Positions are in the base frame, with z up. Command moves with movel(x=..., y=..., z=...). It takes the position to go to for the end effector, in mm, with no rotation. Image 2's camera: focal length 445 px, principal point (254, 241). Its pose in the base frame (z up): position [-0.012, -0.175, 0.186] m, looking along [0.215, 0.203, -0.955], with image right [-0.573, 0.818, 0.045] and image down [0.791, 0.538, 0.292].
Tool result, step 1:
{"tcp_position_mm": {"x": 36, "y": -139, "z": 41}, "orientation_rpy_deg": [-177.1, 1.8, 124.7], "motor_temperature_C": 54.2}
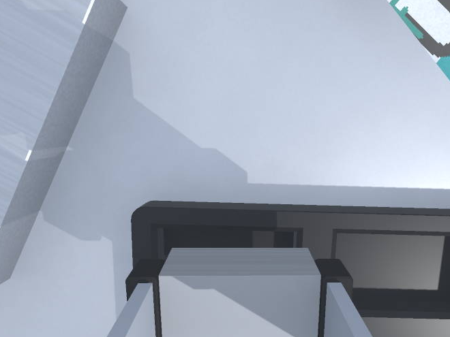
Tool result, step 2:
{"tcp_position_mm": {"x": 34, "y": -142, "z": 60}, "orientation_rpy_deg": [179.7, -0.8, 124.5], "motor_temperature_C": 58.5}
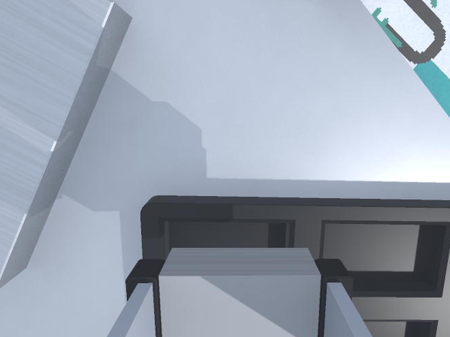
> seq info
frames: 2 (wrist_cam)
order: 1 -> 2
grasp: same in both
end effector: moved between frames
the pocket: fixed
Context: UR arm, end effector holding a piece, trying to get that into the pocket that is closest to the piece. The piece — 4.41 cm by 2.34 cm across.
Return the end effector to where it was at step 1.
movel(x=36, y=-139, z=41)
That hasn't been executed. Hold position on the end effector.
movel(x=34, y=-142, z=60)
